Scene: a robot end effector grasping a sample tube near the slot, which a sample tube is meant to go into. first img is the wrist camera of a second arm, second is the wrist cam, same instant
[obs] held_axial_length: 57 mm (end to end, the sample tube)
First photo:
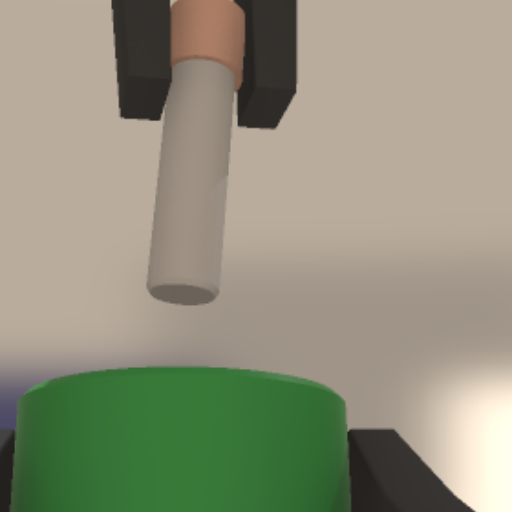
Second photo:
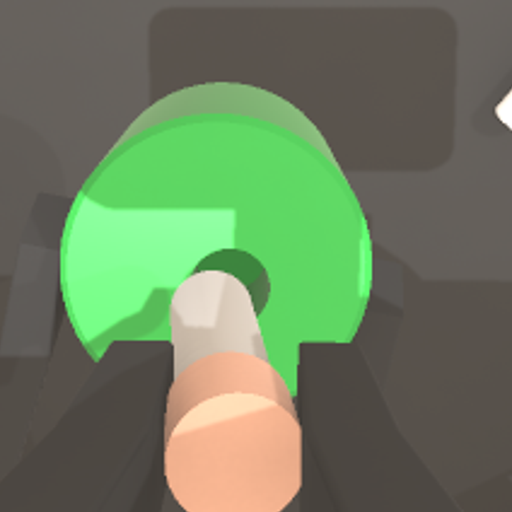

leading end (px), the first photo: (182, 295)
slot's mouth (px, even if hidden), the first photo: (199, 398)
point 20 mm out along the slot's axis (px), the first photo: (199, 283)
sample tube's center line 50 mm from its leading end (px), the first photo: (204, 48)
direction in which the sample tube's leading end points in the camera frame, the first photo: [-0.08, 0.94, -0.33]
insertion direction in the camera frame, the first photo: [0.00, 0.95, -0.32]
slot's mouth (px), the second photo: (229, 288)
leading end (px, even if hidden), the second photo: (210, 308)
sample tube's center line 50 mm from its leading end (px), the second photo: (232, 436)
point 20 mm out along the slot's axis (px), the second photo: (228, 322)
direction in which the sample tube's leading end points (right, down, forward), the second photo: [-0.12, -0.15, 0.98]
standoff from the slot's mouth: 18.2 mm
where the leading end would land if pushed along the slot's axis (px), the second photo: (213, 278)
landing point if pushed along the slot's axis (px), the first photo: (181, 399)
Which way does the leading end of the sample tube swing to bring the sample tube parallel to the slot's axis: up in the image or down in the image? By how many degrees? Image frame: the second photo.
down, 0.5°
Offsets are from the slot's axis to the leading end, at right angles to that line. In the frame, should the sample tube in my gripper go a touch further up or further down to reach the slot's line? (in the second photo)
down
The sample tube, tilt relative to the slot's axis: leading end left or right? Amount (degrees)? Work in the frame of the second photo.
left, 4.3°
